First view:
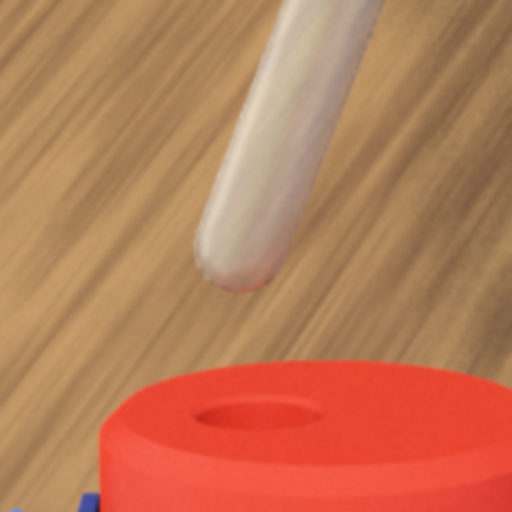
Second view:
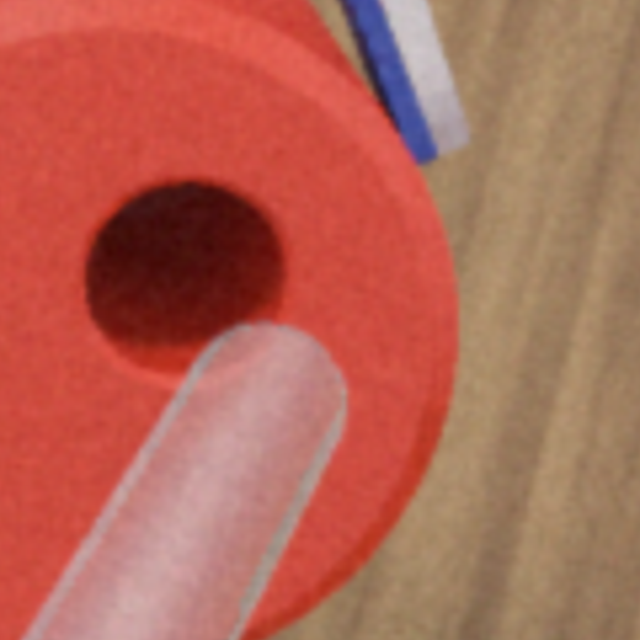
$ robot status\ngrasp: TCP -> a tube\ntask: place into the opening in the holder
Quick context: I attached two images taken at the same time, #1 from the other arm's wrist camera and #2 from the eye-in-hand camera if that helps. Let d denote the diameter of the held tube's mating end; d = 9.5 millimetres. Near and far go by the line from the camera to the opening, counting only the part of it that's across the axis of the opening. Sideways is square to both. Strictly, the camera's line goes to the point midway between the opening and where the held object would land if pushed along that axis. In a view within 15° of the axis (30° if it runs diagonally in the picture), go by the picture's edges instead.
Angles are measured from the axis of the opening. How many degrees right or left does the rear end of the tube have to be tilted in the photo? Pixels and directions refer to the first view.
21° left.

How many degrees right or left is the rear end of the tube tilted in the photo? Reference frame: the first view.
21° right.

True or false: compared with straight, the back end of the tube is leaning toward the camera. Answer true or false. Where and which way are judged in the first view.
true

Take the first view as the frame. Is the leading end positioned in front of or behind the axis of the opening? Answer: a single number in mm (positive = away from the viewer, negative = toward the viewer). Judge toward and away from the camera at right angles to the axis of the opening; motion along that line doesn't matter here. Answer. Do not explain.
4
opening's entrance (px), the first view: [258, 411]
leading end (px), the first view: [224, 288]
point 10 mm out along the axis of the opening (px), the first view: [258, 315]
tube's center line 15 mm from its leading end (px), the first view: [275, 154]
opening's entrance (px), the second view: [186, 283]
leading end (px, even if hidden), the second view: [283, 371]
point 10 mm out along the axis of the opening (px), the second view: [203, 331]
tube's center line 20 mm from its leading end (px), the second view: [200, 519]
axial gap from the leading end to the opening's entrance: 12 mm
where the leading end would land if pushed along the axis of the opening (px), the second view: [258, 310]
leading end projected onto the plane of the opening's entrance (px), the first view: [225, 403]
